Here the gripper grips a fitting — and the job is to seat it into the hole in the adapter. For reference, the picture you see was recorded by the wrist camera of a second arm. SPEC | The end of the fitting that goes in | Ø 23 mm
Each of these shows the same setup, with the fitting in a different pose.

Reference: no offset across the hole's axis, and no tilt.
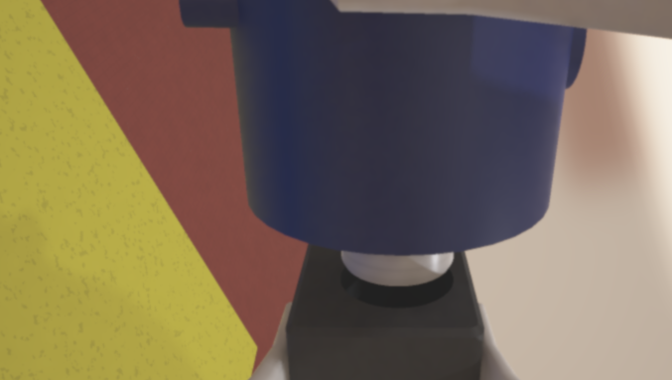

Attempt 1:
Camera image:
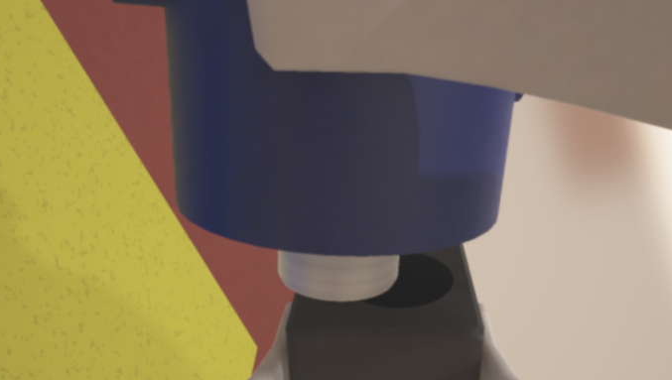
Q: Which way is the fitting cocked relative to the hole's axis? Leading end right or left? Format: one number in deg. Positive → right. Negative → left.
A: -4

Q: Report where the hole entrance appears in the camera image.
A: [396, 276]

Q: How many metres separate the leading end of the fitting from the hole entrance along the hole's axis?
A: 0.005 m

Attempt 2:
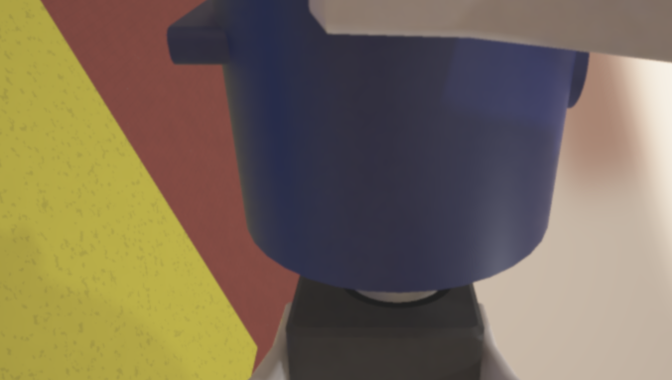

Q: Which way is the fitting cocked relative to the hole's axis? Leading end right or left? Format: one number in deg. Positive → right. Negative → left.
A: 1

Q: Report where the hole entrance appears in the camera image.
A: [396, 276]

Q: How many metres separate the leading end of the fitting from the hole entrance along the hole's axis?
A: 0.002 m

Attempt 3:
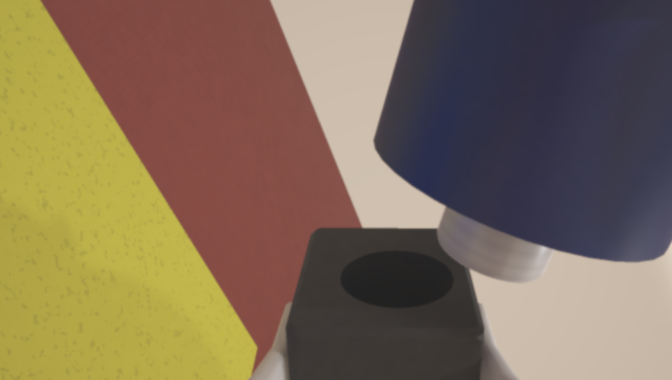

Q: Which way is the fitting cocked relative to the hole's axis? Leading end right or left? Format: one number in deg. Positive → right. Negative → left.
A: -16

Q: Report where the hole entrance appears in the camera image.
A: [396, 276]

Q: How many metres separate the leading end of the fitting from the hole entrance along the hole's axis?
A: 0.007 m

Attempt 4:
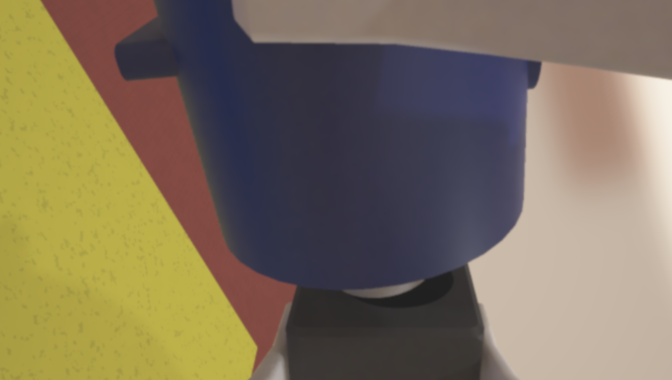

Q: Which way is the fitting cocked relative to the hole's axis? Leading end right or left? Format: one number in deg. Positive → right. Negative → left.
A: 6

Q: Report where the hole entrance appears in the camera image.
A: [396, 276]

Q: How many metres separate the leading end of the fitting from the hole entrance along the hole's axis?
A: 0.003 m

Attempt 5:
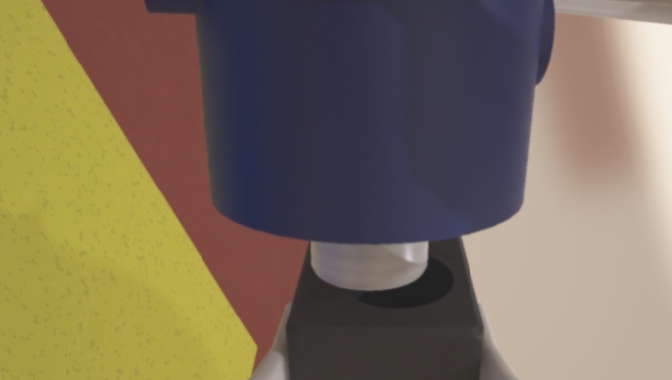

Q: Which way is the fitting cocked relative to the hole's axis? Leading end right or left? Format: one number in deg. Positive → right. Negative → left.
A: 0

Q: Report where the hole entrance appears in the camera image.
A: [396, 276]

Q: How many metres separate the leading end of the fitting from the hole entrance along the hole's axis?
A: 0.005 m

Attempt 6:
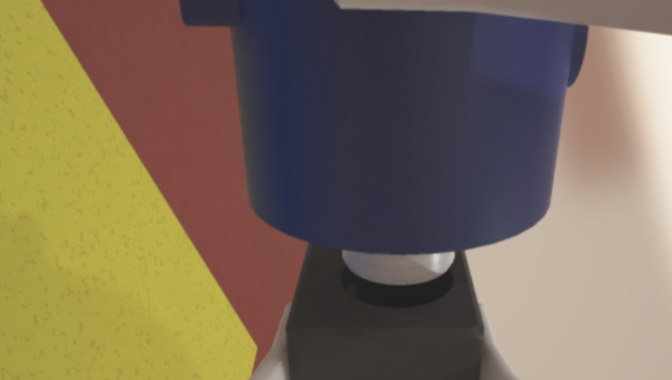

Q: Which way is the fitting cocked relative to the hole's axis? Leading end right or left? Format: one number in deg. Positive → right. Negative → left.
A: 0

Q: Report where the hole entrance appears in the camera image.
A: [396, 276]

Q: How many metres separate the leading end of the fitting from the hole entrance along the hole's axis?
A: 0.005 m

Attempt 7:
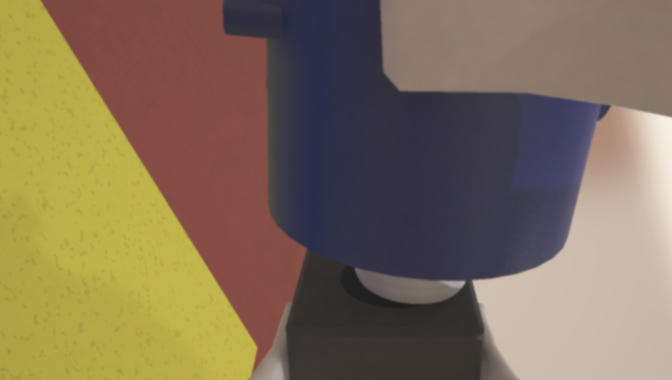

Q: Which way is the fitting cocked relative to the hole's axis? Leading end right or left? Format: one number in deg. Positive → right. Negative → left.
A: -4

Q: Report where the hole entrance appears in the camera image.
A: [396, 276]

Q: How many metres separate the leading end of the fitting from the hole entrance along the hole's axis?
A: 0.001 m
